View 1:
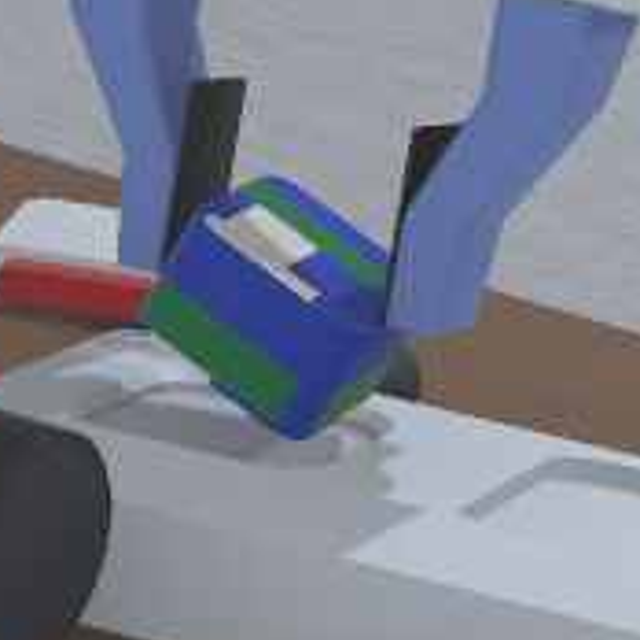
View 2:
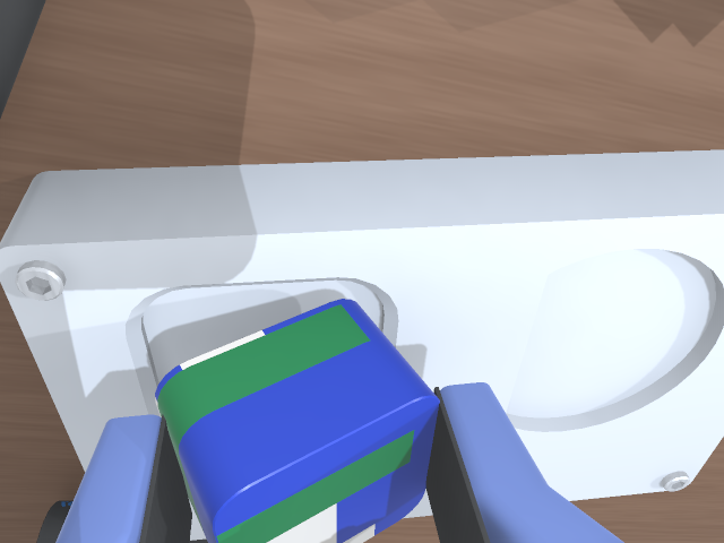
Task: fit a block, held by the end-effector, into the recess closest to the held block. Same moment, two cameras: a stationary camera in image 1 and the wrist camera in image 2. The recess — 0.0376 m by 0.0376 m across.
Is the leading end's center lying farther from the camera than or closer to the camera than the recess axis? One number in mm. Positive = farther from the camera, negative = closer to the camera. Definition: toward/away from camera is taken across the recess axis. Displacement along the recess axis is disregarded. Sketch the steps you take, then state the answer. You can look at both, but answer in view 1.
View 1: leading end at (252, 359), recess at (233, 415)
View 2: leading end at (270, 399), recess at (270, 376)
Let g be the gap along the axis, d the offset away from view 1's camera, and s the offset to the right in view 1
s ≈ 1.8 mm
In view 1 it looks 8.5 mm out along the axis: 0.96 g + 0.27 d = 8.5
In view 2 it looks 3.4 mm out along the axis: 0.76 g - 0.59 d - 0.28 s = 3.4
Solving: g = 7.9 mm, d = 3.5 mm
Final answer: +3.5
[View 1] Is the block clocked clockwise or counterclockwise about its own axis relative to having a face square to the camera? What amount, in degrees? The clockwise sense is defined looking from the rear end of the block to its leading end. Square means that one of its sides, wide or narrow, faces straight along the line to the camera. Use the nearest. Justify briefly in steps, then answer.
Across its leading end, its midline runs from (169, 297) to (336, 422)
Square to the camera, that would run from (161, 304) to (343, 415)
So it's rolled about 13° clockwise
Final answer: 13° clockwise
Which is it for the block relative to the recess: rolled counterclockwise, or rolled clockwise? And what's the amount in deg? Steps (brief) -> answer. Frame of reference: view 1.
Across its leading end, its midline runs from (169, 297) to (336, 422)
Matched to the recess, that would run from (170, 297) to (334, 423)
So it's rolled about 2° counterclockwise
Final answer: 2° counterclockwise
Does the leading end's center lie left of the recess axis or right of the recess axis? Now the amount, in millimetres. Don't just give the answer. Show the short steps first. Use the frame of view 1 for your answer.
Leading end at (252, 359), recess at (233, 415)
Gap along the axis ≈ 7.9 mm
Pushed straight in, it lands at (245, 411)
Its miss has a component of 11.9 px right
Scale that way ≈ 6.75 px/mm
Offset = 11.9 / 6.75 = 1.8 mm
Final answer: 1.8 mm right
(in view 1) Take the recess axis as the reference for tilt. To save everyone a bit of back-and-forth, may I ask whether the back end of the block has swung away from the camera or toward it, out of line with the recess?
Toward
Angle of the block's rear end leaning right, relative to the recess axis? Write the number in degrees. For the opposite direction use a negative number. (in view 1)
+22
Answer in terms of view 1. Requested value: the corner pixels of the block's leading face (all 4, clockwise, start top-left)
(123, 320), (213, 275), (376, 397), (293, 448)
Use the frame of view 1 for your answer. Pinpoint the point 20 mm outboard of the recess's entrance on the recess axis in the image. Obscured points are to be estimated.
(249, 284)
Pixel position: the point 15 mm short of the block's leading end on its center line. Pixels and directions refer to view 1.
(300, 279)
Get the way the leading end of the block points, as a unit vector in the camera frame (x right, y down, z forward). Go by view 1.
[-0.47, 0.77, 0.42]
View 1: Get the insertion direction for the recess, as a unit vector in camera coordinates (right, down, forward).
[-0.12, 0.96, 0.27]
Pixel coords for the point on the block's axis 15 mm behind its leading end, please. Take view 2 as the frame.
(318, 476)
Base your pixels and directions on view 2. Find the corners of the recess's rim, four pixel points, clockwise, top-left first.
(129, 299), (389, 284), (376, 434), (171, 451)
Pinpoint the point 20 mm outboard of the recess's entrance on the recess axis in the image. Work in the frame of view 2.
(272, 485)
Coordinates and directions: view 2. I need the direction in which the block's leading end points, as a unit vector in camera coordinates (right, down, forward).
[-0.53, -0.58, 0.62]
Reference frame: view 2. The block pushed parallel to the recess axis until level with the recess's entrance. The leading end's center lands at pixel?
(270, 360)
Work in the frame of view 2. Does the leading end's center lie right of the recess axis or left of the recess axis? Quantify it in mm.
0.1 mm right
